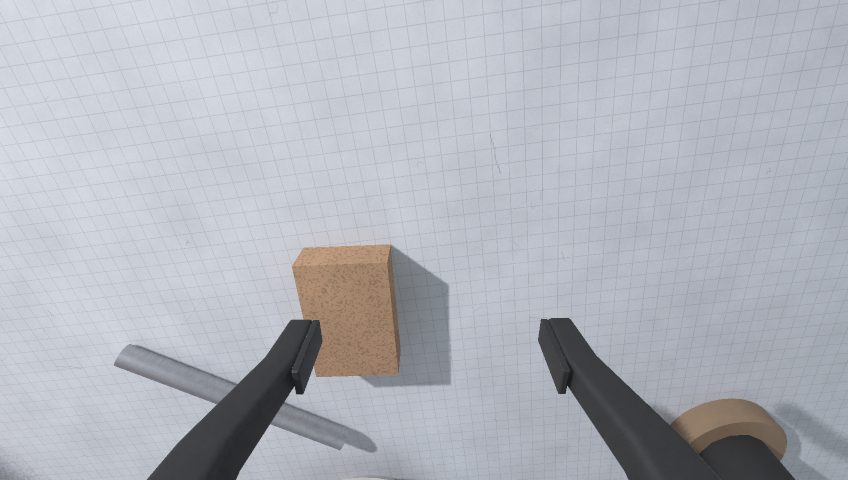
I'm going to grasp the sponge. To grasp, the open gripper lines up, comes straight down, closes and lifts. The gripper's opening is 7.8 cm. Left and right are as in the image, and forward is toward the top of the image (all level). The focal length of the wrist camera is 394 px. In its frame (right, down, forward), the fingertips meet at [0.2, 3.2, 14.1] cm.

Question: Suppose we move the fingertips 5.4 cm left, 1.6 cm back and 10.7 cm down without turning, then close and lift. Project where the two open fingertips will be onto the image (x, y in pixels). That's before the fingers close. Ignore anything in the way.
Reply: [280, 242] and [405, 241]

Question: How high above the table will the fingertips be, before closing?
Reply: 1.7 cm

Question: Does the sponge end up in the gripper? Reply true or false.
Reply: false

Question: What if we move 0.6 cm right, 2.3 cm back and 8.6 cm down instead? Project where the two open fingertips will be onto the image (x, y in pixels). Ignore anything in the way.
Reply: [372, 268] and [507, 267]

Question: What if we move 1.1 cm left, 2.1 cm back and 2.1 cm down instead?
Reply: [313, 337] and [495, 337]

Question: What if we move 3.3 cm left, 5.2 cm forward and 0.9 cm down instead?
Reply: [208, 184] and [448, 181]

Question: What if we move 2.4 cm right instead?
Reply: [388, 330] and [606, 329]

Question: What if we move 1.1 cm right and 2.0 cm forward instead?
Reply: [348, 282] and [580, 281]

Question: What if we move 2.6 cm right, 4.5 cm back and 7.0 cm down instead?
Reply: [406, 315] and [544, 314]

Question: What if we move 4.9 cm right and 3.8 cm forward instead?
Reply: [462, 236] and [709, 234]

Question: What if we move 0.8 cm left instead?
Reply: [299, 330] and [516, 329]
